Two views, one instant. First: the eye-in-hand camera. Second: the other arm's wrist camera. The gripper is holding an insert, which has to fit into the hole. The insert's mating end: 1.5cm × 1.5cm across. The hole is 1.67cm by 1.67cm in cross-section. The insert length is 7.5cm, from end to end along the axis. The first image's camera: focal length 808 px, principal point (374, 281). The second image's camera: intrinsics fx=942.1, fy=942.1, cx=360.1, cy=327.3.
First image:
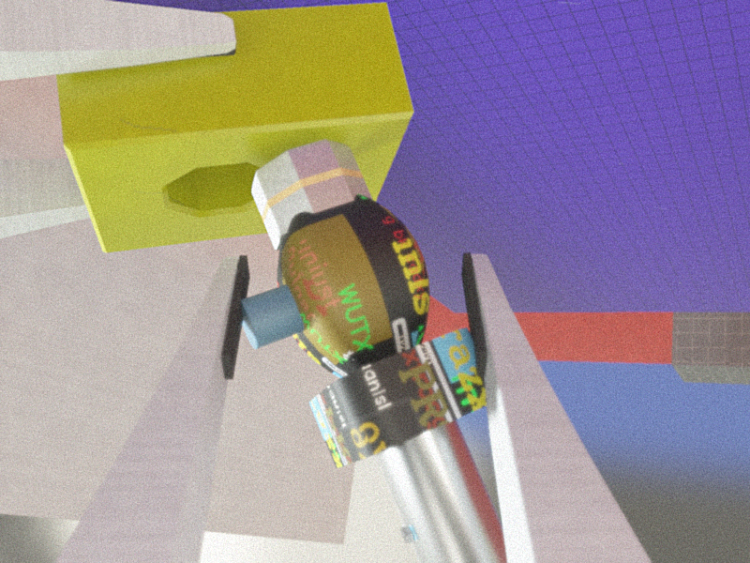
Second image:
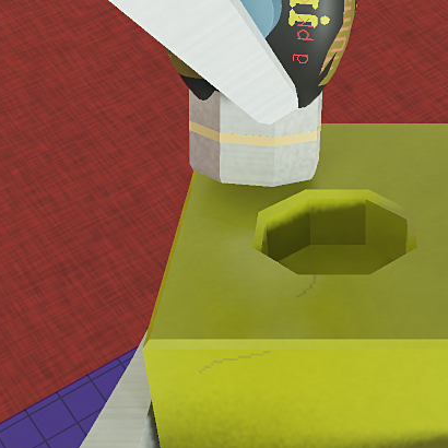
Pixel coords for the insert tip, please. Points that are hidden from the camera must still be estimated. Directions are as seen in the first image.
(298, 165)

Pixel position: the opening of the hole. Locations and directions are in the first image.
(221, 191)

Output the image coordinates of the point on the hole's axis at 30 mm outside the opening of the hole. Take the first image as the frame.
(252, 373)

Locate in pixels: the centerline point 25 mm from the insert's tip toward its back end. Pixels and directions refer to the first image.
(363, 317)

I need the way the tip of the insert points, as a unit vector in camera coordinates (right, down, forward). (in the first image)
[-0.39, -0.90, 0.17]

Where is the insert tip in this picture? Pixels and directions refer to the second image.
(255, 167)

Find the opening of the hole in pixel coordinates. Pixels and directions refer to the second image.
(335, 229)

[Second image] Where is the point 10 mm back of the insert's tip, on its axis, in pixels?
(257, 85)

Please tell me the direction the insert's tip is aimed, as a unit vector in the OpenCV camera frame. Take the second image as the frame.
[-0.07, 0.90, 0.43]

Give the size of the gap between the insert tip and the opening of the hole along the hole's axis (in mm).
1.9 mm

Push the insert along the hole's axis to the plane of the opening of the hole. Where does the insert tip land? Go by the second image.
(256, 181)

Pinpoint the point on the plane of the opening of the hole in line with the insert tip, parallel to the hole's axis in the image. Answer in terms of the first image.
(296, 154)

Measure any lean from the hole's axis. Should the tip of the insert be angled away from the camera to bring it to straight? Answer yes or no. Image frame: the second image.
yes

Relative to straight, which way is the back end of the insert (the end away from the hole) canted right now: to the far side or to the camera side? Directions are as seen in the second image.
Far side

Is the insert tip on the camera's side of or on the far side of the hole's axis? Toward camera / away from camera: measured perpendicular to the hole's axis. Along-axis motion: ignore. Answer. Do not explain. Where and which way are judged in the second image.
far side

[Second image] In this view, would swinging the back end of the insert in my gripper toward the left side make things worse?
No

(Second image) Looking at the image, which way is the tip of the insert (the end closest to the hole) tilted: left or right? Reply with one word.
left

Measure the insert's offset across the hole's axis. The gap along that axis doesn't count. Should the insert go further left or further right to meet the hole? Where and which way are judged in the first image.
left

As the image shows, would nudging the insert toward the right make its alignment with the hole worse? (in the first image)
Yes
